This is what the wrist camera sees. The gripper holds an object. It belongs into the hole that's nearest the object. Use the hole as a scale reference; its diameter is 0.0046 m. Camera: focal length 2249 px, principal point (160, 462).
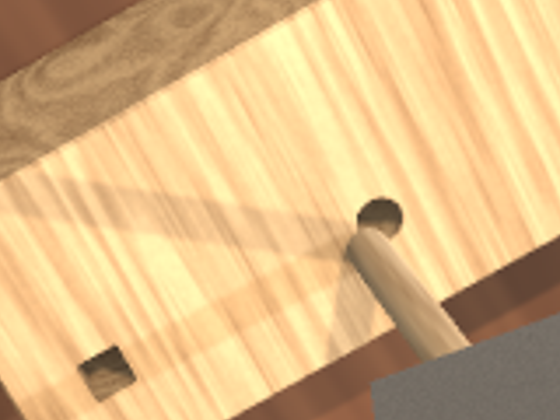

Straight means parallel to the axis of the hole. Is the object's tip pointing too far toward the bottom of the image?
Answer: Yes
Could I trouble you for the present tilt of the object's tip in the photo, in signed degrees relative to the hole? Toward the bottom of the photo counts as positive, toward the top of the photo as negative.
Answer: +3.1°
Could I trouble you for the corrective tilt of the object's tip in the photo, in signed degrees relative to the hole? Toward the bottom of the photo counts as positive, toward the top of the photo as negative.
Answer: -3.1°
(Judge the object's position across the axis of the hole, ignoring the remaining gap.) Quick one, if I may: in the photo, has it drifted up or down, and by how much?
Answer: Down, 2.3 mm
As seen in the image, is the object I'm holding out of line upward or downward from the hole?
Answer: downward
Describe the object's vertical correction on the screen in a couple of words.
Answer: Move it up
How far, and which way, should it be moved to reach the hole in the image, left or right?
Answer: 1.4 mm right
